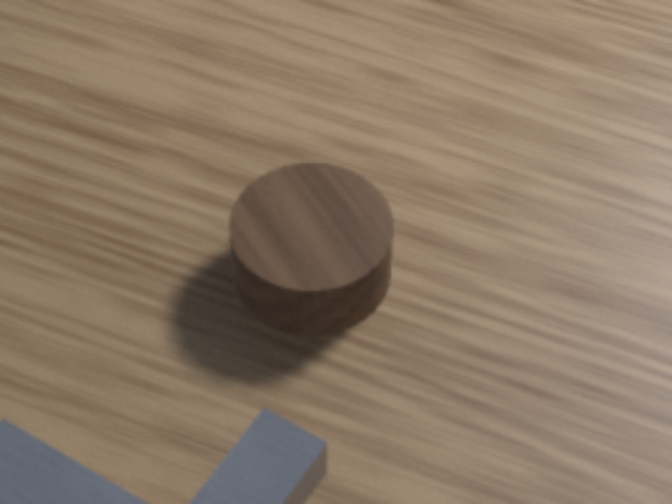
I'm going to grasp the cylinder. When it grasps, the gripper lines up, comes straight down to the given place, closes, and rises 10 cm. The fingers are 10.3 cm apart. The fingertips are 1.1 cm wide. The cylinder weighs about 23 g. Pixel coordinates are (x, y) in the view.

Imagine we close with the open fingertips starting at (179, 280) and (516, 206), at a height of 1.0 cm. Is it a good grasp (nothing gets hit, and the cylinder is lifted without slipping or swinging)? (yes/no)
yes
